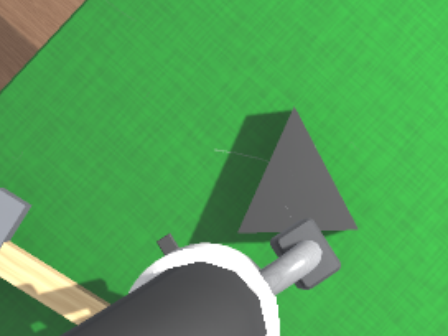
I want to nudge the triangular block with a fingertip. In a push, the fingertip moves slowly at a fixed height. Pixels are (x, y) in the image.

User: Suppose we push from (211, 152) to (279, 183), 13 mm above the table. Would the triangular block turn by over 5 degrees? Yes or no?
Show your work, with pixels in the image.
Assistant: In the image, it goes mostly right.
The center of mass is at (296, 189).
The push's line passes through the center of mass.
Pushing right, through the center of mass, slides it with almost no turn.
Answer: No
